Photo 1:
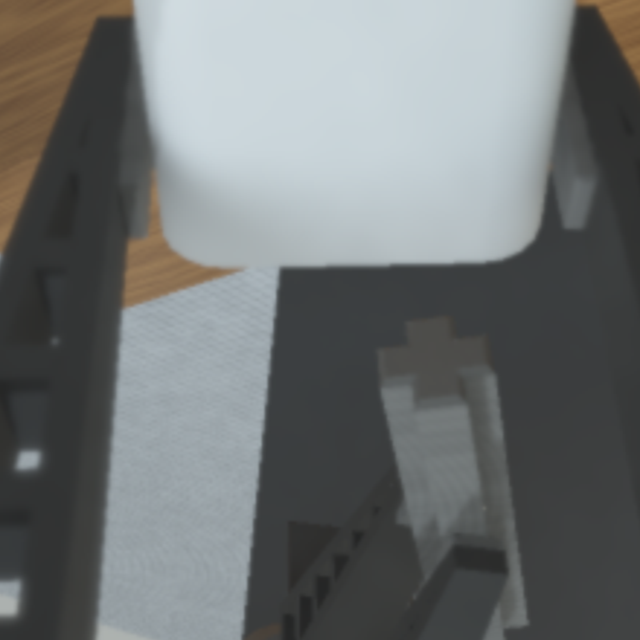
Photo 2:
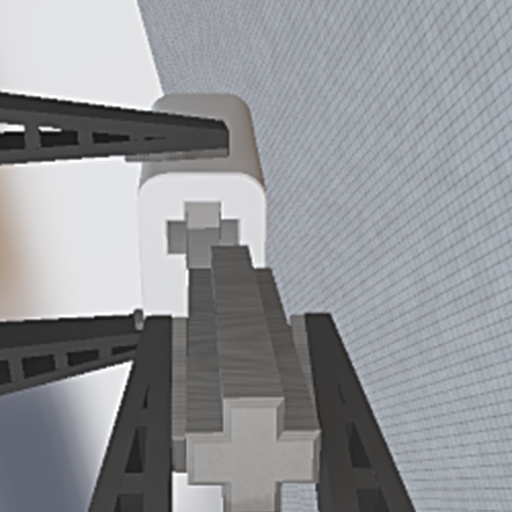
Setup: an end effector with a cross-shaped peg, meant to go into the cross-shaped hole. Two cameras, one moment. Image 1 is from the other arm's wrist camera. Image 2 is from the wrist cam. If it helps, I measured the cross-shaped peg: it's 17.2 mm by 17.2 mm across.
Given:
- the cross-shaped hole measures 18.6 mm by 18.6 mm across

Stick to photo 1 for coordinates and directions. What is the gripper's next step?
Tilt the cross-shaped peg's back end 10 degrees to the left, pivoting on its leading end. Move the cross-shaped peg 6.8 mm to the left and 6.0 mm nearer to the camera. Then slide it straight in.
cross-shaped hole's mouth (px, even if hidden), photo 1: [396, 171]
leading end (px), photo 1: [434, 357]
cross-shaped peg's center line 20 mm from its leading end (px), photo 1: [448, 435]
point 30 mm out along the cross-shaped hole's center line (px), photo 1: [388, 329]
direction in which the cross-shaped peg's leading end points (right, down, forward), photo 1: [-0.19, -0.75, -0.64]
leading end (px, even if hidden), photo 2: [229, 284]
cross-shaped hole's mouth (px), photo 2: [203, 237]
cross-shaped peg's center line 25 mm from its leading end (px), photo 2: [234, 324]
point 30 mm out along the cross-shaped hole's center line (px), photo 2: [205, 290]
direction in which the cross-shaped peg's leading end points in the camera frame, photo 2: [-0.03, -0.44, 0.90]
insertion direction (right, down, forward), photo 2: [-0.03, -0.59, 0.81]
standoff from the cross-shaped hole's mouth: 42.5 mm
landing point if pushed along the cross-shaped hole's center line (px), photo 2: [223, 208]
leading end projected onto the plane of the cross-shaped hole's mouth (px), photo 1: [452, 143]
